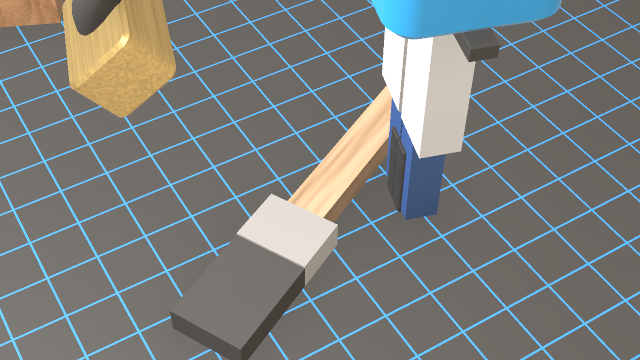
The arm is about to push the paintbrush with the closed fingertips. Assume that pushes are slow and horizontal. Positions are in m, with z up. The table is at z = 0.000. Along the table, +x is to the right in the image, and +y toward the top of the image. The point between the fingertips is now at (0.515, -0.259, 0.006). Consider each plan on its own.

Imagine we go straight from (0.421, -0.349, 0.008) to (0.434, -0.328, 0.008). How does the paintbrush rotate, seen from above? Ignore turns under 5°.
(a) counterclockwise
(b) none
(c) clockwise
b

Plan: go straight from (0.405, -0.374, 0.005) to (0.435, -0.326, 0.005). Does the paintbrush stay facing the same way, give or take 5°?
Yes

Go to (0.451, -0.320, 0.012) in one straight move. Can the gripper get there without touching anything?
No

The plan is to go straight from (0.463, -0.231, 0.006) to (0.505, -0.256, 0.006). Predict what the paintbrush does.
It slides, and turns clockwise by about 30° (seen from above).

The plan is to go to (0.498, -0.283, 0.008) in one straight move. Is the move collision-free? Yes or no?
Yes

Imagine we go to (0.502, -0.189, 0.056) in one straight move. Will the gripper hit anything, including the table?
No
